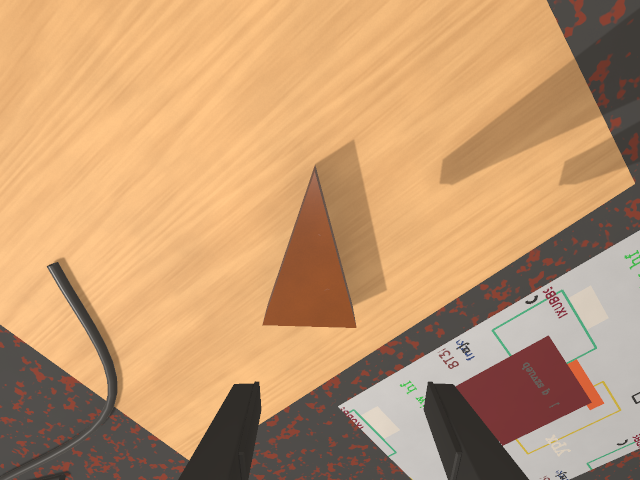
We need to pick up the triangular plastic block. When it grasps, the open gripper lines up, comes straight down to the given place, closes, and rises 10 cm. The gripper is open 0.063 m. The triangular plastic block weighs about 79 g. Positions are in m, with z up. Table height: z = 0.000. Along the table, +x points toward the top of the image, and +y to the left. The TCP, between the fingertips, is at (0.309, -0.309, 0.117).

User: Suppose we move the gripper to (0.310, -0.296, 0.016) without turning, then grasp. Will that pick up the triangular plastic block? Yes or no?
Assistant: Yes

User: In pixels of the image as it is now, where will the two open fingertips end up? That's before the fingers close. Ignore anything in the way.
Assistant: (265, 273) and (360, 273)

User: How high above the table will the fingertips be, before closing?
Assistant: 0.016 m

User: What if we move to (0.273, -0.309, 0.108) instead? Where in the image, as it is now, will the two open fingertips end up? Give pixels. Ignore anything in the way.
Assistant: (269, 439) and (409, 439)

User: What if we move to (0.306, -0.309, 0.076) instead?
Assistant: (274, 334) and (399, 334)

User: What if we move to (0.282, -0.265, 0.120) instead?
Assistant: (153, 450) and (309, 450)

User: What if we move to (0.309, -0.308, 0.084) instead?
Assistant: (268, 340) and (401, 340)

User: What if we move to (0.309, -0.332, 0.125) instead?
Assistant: (320, 410) and (493, 411)

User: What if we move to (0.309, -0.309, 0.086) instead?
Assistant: (271, 342) and (405, 343)

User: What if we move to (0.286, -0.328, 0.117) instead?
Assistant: (310, 436) and (465, 436)

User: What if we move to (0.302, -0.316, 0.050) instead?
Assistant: (291, 311) and (401, 312)
